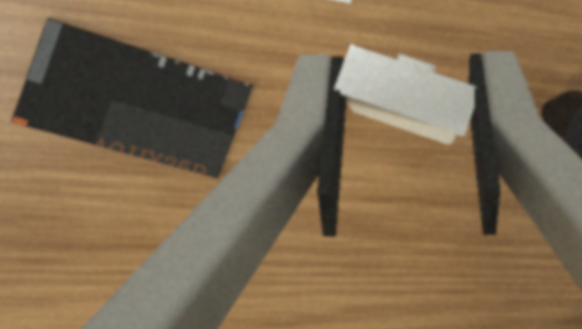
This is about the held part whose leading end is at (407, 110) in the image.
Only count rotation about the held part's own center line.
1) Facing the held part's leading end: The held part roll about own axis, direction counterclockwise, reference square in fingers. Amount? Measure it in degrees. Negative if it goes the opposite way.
20
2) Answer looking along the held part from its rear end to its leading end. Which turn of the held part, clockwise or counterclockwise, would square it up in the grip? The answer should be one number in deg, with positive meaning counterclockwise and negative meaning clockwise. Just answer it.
20
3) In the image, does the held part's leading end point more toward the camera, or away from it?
Away
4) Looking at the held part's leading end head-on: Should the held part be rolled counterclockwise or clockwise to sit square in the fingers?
Clockwise
